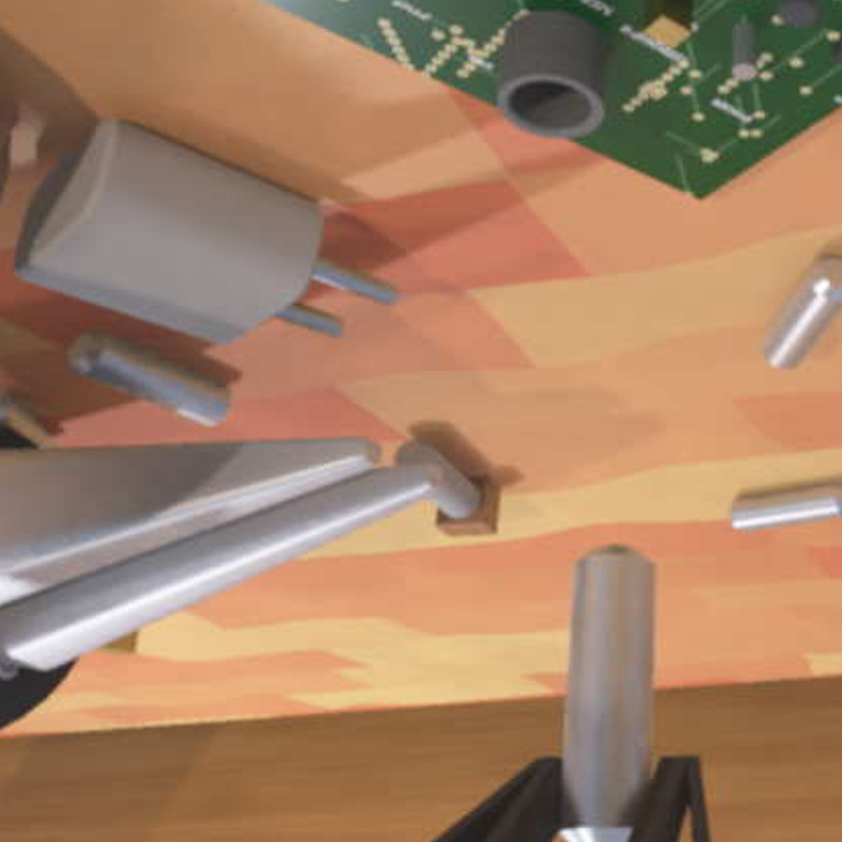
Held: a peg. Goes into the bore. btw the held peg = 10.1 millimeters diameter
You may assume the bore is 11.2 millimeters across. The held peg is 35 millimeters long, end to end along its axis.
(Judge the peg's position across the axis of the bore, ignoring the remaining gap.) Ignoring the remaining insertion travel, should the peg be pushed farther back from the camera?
No.
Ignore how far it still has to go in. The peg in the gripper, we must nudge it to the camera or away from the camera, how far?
To the camera, 1.1 mm.
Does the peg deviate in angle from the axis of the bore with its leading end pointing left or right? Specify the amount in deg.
Left, 1°
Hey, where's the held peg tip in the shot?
(615, 552)
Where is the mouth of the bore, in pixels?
(550, 107)
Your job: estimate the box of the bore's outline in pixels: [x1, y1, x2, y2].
[510, 82, 591, 131]
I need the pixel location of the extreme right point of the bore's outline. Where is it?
(591, 112)
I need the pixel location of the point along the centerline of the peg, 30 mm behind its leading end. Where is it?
(605, 803)
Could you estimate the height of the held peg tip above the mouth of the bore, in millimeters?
64.2 mm
